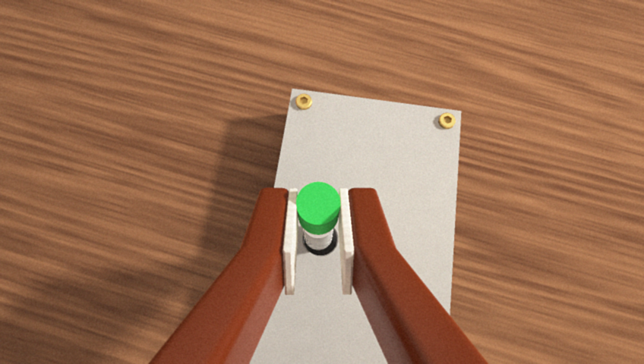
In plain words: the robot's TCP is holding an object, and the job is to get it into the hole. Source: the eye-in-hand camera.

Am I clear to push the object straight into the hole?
Yes. It's lined up and straight, so push it straight in.

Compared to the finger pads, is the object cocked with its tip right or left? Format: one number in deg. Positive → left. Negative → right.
0

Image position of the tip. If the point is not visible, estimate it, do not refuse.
[318, 236]

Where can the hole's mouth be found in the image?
[320, 238]

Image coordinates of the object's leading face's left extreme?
[305, 236]

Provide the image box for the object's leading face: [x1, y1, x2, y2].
[305, 224, 330, 248]

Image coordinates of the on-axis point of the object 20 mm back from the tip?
[318, 223]

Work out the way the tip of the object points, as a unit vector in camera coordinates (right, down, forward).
[-0.02, 0.31, 0.95]

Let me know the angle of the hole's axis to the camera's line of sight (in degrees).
12

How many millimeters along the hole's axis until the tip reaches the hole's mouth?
Unclear when looking along the axis: probably 0 to 5 mm. A side view would help.
